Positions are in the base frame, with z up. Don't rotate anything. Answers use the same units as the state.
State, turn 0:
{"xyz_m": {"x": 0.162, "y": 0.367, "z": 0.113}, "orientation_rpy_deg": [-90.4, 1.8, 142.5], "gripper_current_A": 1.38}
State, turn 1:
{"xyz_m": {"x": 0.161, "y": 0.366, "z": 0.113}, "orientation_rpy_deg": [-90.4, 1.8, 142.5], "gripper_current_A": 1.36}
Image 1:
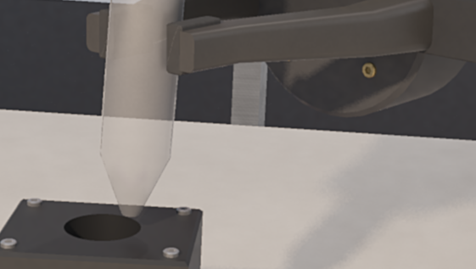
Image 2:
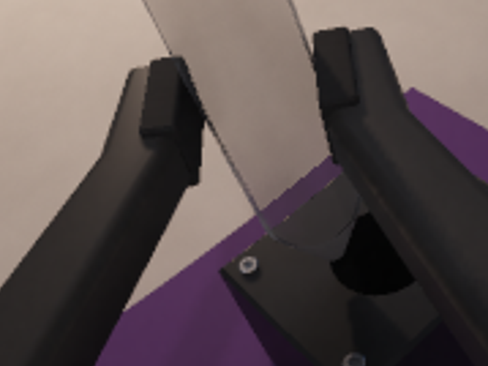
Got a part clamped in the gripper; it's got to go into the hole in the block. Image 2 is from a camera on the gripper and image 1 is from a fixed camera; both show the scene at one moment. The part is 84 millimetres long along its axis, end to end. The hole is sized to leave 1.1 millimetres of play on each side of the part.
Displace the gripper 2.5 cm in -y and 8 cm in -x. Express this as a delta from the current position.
{"x": -0.080, "y": -0.025, "z": 0.000}
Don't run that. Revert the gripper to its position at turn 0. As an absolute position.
{"x": 0.162, "y": 0.367, "z": 0.113}
